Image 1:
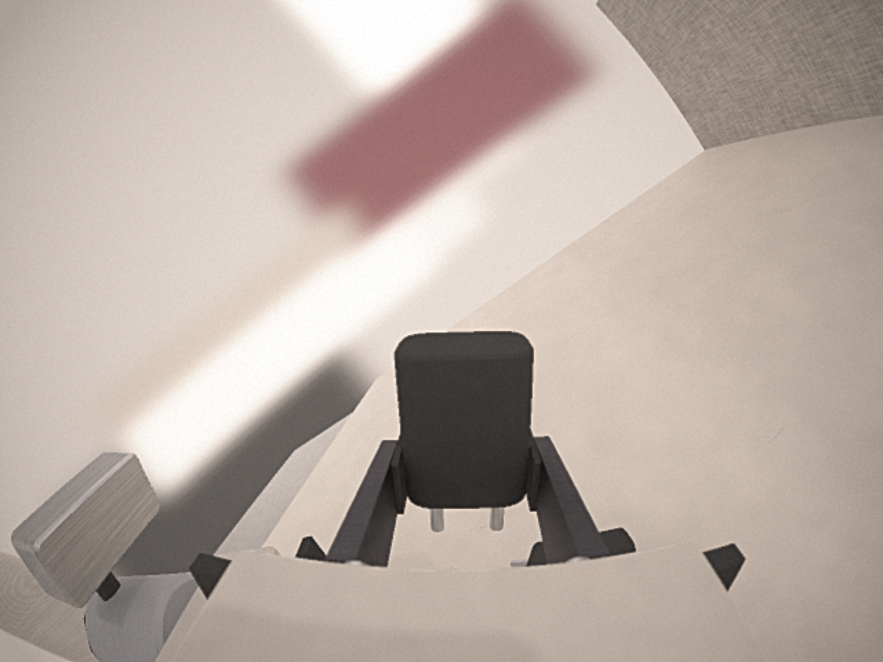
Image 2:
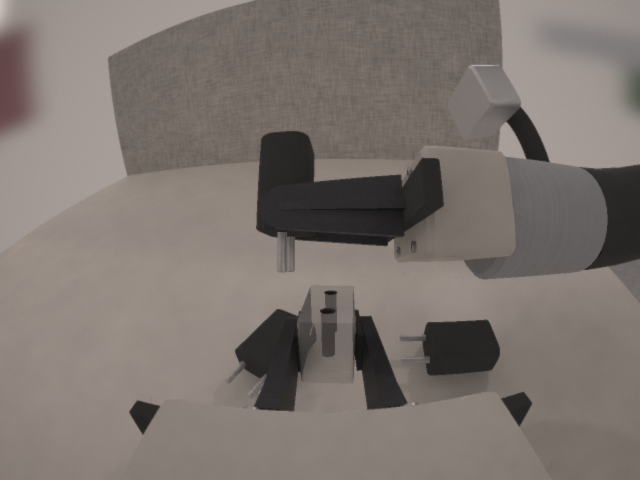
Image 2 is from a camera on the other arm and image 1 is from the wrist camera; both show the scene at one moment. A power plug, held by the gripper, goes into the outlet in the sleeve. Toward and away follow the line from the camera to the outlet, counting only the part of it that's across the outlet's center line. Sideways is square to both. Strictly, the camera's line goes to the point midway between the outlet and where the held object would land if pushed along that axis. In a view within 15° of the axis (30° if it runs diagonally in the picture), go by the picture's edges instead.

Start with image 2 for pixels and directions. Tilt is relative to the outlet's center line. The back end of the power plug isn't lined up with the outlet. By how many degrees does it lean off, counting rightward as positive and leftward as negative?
+2°
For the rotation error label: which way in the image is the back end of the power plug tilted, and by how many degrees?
Right, 2°
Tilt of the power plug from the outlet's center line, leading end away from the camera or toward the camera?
toward
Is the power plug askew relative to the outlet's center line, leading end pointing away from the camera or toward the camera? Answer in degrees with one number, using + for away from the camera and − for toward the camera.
-15
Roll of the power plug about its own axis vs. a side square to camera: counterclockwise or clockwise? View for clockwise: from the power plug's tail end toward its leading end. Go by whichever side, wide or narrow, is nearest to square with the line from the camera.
clockwise
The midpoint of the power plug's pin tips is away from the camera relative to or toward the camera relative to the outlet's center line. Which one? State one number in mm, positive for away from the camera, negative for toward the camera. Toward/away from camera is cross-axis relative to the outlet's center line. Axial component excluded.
26.9
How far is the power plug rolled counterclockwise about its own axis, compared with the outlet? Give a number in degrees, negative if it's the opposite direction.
0
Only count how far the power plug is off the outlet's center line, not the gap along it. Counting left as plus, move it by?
-17.6 mm
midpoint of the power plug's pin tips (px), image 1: [467, 528]
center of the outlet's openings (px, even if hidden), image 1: [394, 597]
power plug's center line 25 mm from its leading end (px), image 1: [466, 467]
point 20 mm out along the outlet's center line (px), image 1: [367, 555]
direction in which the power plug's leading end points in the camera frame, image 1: [0.04, 0.97, 0.24]
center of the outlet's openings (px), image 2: [329, 301]
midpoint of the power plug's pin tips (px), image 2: [286, 272]
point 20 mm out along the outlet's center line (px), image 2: [328, 249]
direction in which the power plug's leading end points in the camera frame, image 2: [0.00, 0.99, -0.10]
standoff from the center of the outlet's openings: 4.6 mm
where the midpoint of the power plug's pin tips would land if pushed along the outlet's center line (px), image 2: [287, 281]
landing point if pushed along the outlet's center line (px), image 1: [470, 538]
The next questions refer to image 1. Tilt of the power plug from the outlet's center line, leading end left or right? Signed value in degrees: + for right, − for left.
-14
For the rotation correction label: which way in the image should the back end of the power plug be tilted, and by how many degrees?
Left, 14°
